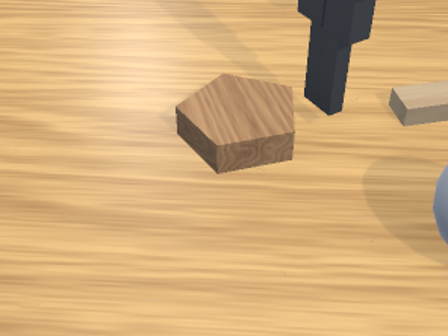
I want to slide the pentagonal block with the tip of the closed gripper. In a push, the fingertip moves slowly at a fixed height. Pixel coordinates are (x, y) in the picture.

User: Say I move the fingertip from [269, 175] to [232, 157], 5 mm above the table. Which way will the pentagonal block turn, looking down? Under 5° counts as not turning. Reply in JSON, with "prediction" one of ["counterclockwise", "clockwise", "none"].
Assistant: {"prediction": "clockwise"}
